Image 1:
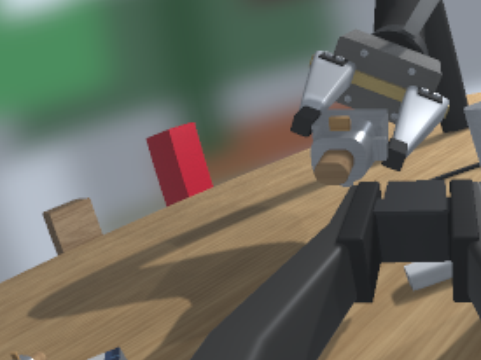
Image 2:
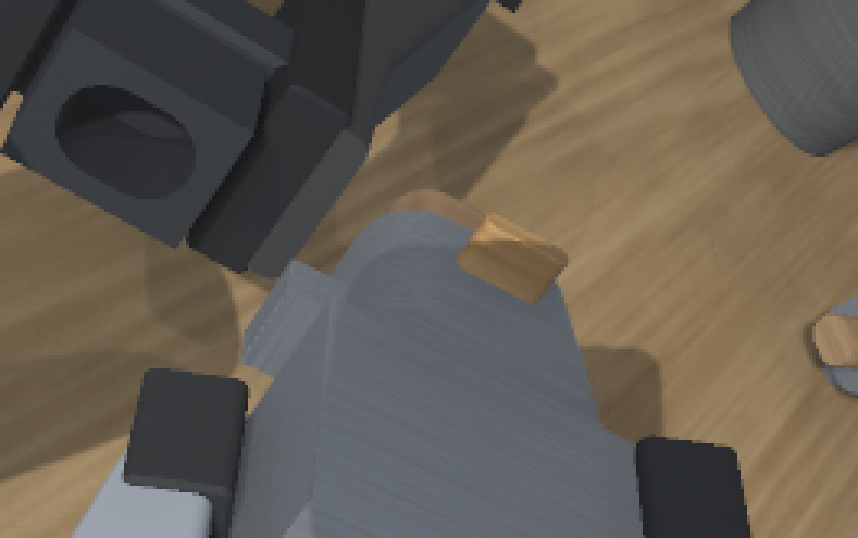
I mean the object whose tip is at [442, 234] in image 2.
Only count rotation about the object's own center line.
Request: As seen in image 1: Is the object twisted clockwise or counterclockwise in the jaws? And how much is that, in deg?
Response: 21 degrees counterclockwise
